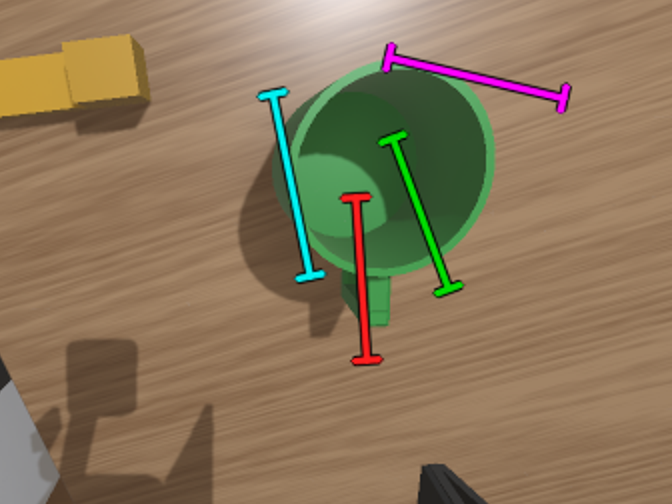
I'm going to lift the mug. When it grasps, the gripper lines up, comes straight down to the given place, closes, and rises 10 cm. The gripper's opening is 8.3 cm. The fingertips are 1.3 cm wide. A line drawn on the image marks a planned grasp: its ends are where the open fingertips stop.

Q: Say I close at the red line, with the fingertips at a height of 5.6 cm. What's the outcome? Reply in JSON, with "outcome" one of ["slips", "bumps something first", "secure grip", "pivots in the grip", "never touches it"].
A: {"outcome": "secure grip"}
